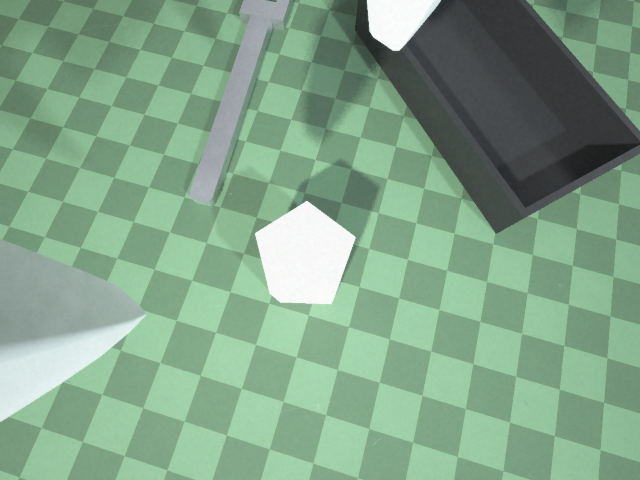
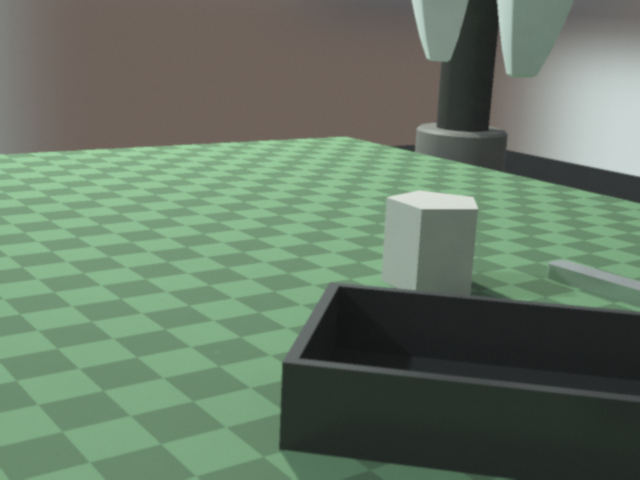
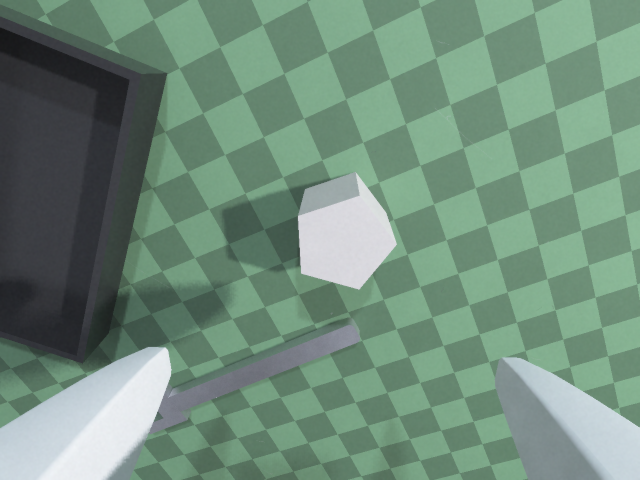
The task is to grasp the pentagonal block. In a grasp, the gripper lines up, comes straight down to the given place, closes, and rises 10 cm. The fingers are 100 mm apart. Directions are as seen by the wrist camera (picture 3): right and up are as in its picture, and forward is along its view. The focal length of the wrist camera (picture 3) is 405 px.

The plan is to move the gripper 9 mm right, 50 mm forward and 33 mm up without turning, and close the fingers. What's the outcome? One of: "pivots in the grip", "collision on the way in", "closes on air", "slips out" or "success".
closes on air

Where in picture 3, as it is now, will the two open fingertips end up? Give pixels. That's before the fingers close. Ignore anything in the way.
[232, 249] and [465, 253]
